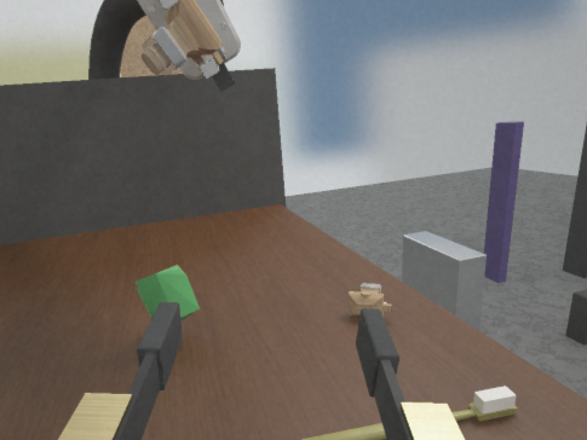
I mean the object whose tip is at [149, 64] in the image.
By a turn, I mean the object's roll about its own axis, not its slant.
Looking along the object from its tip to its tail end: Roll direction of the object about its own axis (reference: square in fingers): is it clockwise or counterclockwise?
Counterclockwise
